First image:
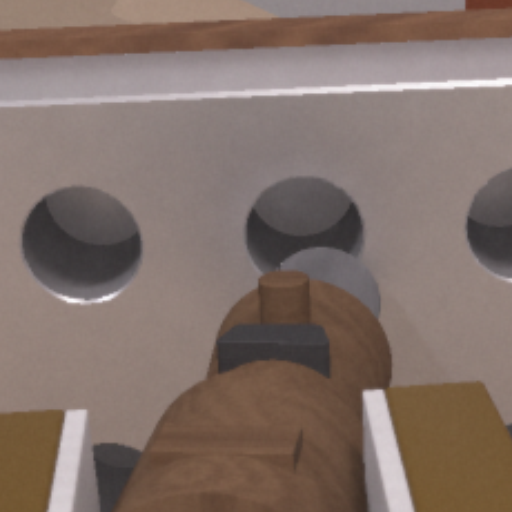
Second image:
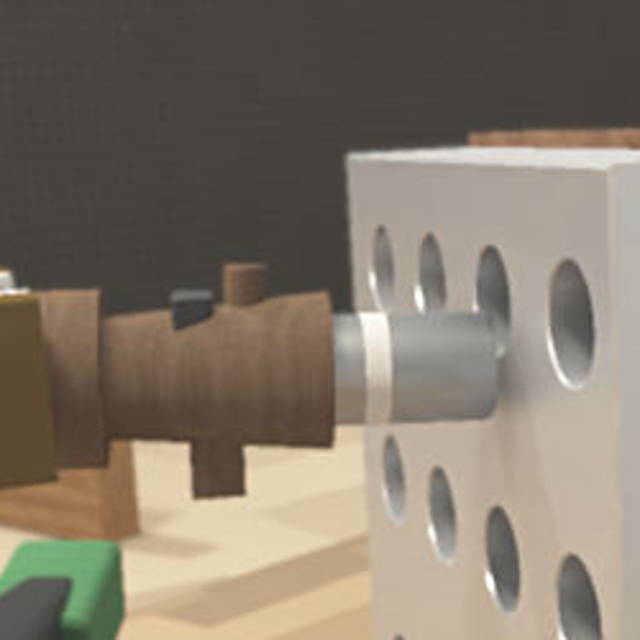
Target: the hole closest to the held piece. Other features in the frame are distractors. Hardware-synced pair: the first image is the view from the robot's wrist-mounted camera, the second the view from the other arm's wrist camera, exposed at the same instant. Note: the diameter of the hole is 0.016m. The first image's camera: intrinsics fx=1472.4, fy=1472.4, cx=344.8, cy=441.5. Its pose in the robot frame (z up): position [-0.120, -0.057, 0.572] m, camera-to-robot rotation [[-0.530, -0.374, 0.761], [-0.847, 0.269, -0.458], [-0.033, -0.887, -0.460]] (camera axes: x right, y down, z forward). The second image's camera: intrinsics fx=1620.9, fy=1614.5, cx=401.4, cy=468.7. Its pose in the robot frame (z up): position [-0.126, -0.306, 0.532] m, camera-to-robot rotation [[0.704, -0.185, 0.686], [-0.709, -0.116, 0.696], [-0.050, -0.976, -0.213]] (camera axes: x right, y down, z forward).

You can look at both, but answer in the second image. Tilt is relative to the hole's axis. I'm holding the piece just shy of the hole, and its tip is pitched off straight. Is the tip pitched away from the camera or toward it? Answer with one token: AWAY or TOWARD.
TOWARD
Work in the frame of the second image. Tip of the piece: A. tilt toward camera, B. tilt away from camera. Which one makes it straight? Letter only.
B
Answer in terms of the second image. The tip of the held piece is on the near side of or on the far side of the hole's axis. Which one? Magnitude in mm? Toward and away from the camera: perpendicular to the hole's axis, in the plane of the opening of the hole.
near side, 1.1 mm
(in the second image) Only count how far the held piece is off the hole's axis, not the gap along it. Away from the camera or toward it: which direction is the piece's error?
Toward the camera.
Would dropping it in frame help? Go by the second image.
No
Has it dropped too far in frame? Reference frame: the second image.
Yes
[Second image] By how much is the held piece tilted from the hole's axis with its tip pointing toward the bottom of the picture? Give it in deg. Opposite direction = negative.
3
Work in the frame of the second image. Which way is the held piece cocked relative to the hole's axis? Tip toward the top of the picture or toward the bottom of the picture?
down
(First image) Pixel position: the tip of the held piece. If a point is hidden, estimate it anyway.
[324, 299]
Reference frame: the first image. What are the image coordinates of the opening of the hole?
[304, 235]
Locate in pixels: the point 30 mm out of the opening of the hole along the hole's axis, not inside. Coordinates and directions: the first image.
[309, 320]
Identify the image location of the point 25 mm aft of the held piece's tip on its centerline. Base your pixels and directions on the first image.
[300, 370]
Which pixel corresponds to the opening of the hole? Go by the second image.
[491, 301]
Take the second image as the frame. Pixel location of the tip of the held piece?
[488, 365]
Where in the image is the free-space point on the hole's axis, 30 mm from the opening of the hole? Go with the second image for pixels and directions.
[284, 317]
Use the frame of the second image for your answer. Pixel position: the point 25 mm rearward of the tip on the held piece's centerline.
[312, 371]
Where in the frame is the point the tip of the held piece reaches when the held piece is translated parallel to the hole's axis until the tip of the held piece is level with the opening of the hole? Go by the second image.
[499, 364]
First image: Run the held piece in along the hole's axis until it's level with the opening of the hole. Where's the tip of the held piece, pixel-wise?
[324, 295]
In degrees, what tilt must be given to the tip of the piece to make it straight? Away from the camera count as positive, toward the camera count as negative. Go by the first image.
-2°
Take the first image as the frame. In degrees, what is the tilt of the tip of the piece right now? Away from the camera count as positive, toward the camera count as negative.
+2°
